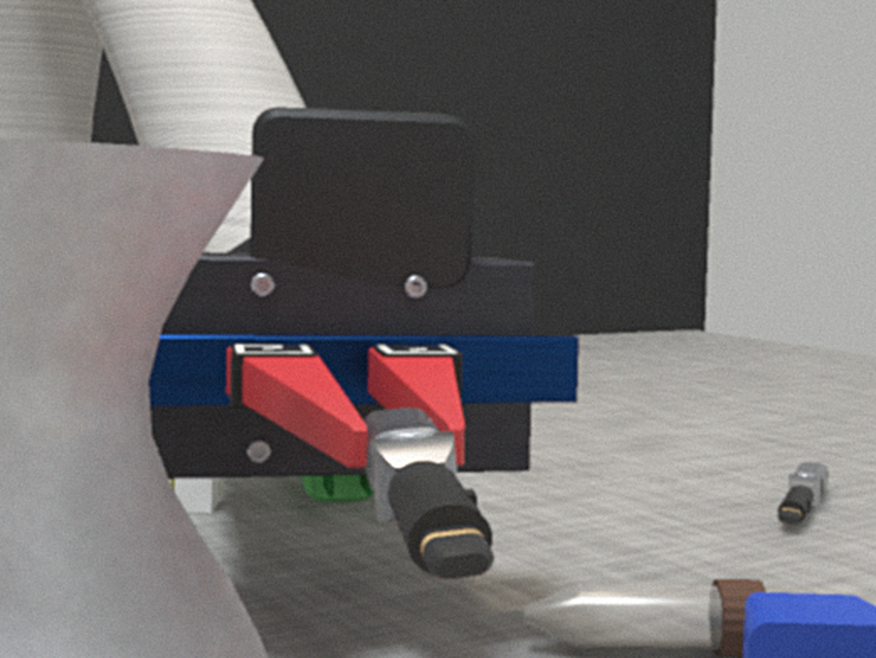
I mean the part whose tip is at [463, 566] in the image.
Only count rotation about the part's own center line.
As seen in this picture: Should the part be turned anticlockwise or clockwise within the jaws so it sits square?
Clockwise

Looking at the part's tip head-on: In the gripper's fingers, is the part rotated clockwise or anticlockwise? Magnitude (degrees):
Anticlockwise, 5.6 deg
